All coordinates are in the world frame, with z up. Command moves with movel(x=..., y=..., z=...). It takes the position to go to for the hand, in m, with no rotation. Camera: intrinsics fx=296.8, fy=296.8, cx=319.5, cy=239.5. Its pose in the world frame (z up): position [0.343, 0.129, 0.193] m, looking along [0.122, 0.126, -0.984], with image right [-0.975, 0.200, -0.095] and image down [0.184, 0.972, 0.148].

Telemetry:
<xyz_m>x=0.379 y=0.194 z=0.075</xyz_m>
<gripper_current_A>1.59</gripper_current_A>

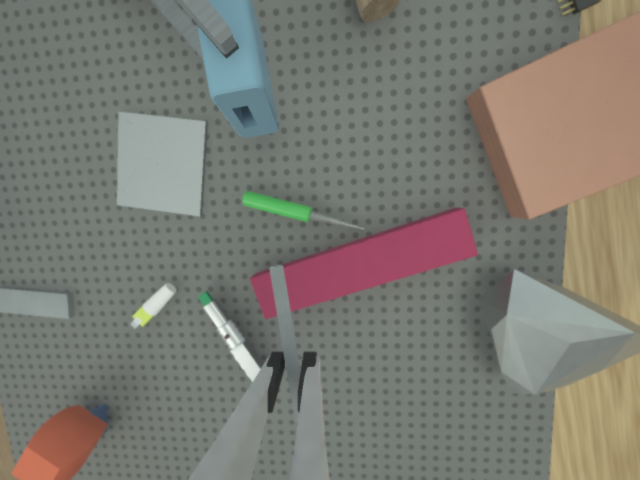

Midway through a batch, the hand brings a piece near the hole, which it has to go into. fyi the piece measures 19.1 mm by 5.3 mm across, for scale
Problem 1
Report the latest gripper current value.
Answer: 1.59 A
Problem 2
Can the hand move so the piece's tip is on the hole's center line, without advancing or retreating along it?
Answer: movel(x=0.380, y=0.194, z=0.073)
